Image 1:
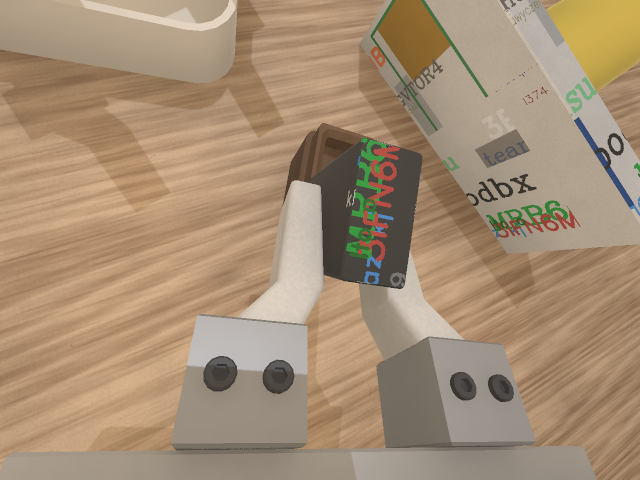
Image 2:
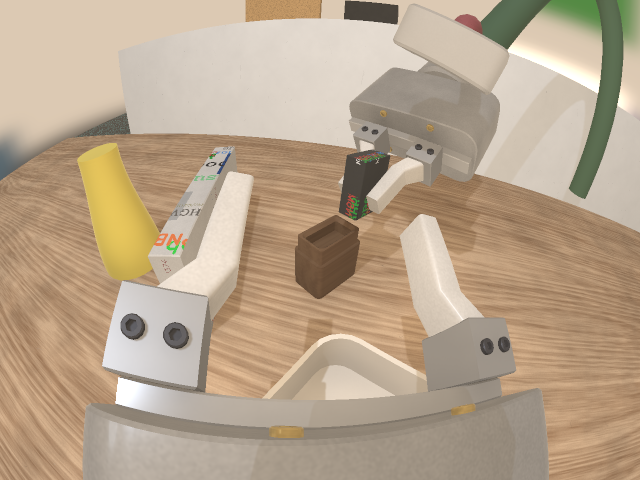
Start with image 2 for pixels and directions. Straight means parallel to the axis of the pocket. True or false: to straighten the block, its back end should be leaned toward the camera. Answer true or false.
true
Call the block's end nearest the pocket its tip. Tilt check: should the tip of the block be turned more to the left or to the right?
right
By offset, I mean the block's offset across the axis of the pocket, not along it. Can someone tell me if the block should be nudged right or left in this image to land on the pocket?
It should be nudged left.
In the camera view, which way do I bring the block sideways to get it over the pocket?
To the left
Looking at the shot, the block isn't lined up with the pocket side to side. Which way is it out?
Right
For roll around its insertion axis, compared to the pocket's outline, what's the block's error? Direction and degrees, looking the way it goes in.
Counterclockwise 2°
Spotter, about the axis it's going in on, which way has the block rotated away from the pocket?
Counterclockwise
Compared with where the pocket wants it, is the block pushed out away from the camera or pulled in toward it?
Pushed out
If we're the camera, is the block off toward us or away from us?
away from us
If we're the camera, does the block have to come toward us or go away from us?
toward us
